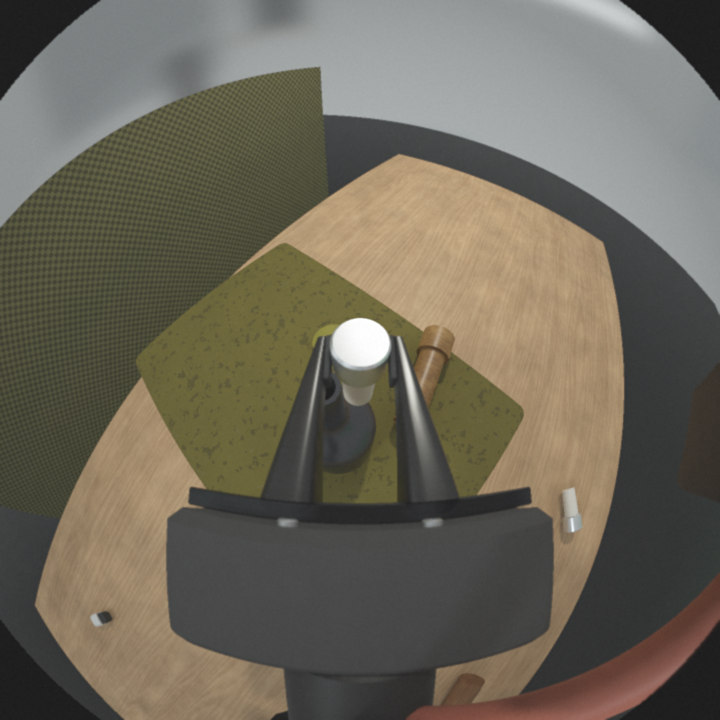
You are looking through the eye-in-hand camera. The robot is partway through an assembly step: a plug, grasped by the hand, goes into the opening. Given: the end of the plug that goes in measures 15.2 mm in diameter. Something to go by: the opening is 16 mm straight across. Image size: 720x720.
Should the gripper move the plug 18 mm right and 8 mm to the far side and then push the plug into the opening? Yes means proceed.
No. That move goes the wrong way. Move the plug 18 mm left and 8 mm to the far side. Then slide it straight in.
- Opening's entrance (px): [320, 387]
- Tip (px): [357, 392]
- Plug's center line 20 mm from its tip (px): [358, 374]
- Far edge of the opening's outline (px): [318, 373]
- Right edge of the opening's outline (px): [335, 384]
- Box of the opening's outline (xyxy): [305, 373, 335, 401]
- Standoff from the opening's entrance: 4 mm
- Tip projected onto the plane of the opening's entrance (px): [358, 395]
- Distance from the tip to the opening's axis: 20 mm
